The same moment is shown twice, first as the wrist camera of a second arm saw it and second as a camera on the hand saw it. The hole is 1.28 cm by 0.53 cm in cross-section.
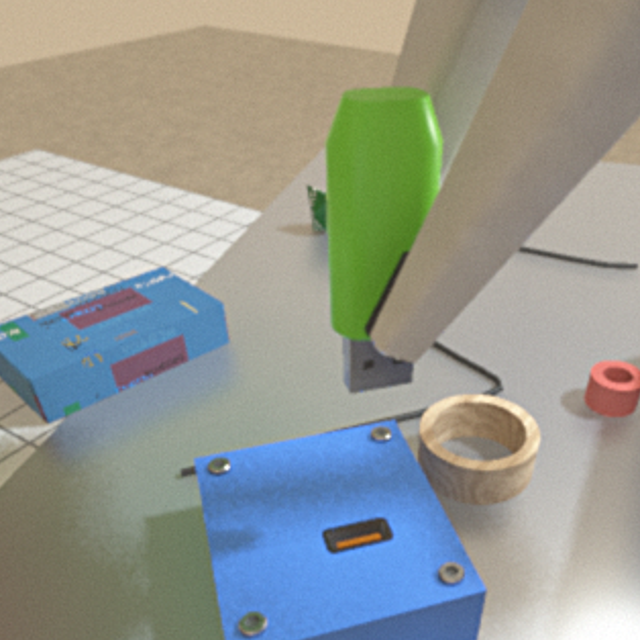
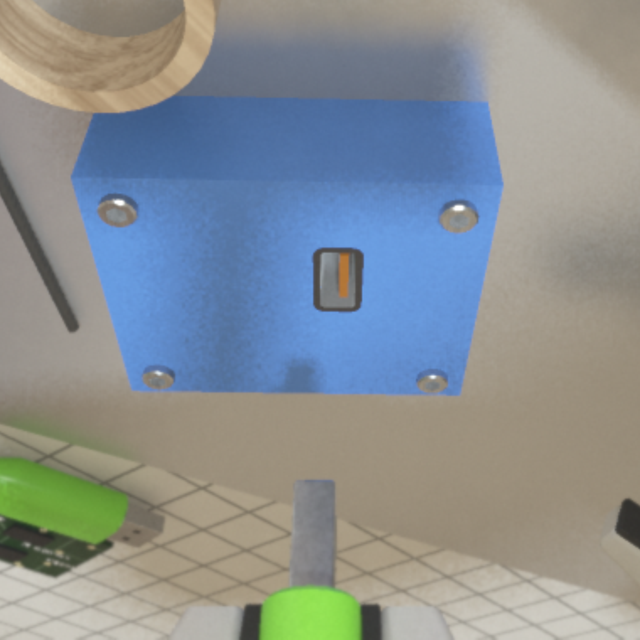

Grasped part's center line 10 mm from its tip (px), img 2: [313, 596]
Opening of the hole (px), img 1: [357, 534]
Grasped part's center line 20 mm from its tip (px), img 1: [380, 279]
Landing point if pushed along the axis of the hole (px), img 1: [376, 523]
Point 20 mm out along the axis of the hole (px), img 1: [356, 465]
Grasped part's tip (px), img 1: [378, 382]
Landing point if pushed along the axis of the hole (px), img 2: [324, 258]
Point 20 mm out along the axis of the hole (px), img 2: [335, 396]
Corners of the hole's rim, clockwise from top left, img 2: [320, 252], [356, 253], [354, 307], [320, 307]
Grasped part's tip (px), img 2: [316, 505]
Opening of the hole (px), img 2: [337, 281]
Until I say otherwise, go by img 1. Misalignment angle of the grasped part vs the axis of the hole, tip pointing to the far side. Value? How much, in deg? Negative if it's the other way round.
0
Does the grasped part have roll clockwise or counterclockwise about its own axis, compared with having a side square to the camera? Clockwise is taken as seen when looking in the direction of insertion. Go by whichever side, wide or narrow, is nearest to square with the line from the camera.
Counterclockwise
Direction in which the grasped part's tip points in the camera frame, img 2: [0.00, -0.68, 0.73]
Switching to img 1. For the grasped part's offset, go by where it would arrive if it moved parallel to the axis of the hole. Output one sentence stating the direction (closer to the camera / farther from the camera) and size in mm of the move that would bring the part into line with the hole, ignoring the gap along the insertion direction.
Move it 3 mm closer to the camera.
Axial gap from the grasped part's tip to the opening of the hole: 37 mm
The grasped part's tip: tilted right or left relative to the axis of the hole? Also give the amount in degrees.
1° left
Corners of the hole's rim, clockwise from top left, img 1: [326, 532], [382, 520], [389, 537], [332, 550]
